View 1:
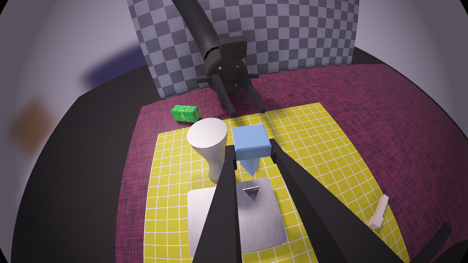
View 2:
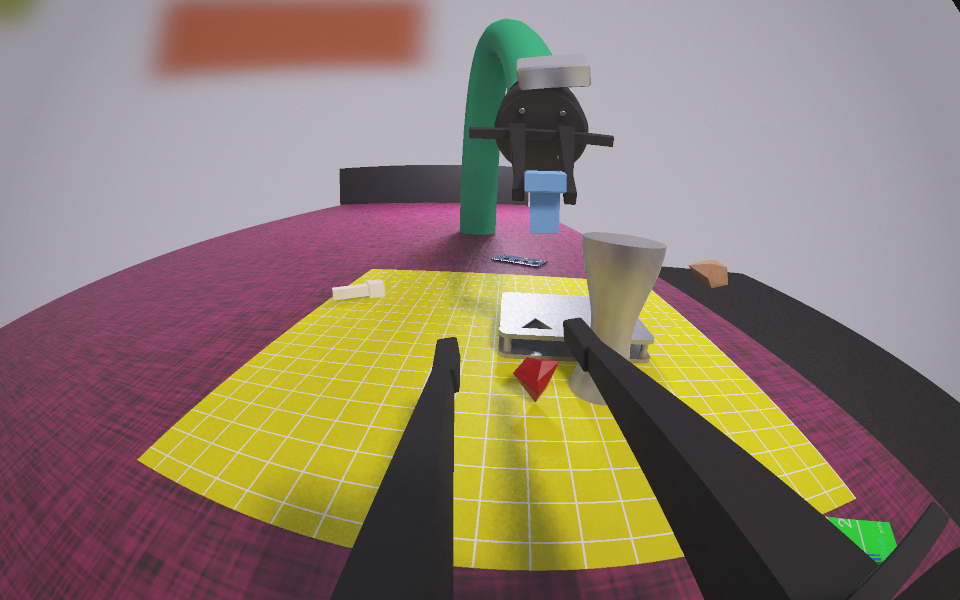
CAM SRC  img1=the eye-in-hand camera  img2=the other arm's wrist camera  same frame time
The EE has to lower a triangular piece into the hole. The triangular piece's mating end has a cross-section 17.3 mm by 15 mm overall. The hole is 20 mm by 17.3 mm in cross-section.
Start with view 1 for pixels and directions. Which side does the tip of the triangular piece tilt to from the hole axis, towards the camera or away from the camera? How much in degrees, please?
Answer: 4 degrees towards
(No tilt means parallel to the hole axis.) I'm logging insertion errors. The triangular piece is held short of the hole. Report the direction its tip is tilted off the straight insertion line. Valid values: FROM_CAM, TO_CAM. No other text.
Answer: TO_CAM
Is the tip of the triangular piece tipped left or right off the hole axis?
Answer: left
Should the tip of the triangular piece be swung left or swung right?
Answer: It should be swung right.
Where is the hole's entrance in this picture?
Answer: [252, 192]
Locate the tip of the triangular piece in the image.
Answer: [251, 167]
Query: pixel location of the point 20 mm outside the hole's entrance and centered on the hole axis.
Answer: [251, 184]
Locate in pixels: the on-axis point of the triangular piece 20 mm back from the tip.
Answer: [250, 152]
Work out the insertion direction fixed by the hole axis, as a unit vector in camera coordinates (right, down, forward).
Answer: [0.12, 0.70, 0.70]
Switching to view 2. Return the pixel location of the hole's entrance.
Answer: [536, 324]
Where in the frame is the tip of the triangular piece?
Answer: [544, 232]
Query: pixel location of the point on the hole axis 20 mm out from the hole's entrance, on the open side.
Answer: [539, 295]
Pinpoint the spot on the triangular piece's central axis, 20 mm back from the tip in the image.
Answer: [544, 199]
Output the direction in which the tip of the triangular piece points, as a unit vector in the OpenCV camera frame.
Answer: [0.03, 0.92, 0.40]
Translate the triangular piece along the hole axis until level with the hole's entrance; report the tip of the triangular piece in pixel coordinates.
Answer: [536, 323]
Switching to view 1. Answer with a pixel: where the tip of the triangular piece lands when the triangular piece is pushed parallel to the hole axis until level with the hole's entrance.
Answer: [252, 194]
